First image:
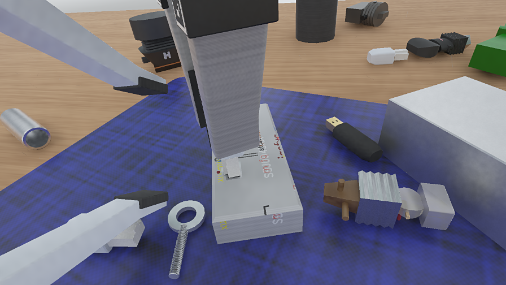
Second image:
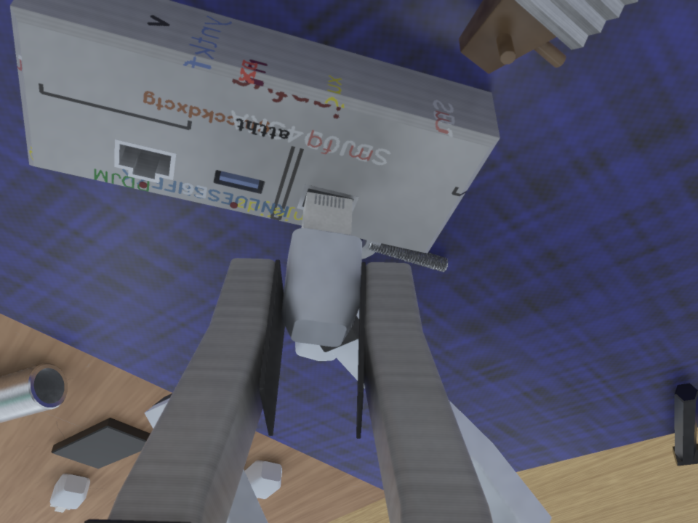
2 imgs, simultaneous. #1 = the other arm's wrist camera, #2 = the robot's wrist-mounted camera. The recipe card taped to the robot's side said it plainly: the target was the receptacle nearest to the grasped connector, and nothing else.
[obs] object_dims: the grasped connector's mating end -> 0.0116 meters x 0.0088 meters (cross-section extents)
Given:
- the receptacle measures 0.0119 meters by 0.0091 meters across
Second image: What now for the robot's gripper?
Twist the grasped connector 5° clockwise, as seen from its back end. Then guide it straight in.

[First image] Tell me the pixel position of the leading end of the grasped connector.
[233, 170]

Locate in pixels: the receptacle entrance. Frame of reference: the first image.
[233, 170]

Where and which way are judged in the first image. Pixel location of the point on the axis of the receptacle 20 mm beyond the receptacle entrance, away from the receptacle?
[228, 142]

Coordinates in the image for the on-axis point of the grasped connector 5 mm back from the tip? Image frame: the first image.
[232, 163]

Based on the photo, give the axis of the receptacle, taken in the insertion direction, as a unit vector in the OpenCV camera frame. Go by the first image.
[0.08, 0.80, 0.60]

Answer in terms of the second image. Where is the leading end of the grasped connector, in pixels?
[327, 203]

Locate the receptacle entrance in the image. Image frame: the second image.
[327, 202]

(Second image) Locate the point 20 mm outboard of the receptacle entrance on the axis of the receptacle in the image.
[323, 263]

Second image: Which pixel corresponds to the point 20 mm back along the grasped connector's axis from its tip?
[323, 265]

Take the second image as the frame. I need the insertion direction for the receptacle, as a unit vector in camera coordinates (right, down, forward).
[0.02, -0.78, 0.63]

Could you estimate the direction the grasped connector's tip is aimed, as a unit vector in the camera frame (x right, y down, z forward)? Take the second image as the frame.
[0.03, -0.78, 0.62]

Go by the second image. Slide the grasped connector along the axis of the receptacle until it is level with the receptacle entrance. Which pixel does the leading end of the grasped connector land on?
[327, 203]

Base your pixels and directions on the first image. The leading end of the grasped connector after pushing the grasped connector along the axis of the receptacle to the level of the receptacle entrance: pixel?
[233, 170]
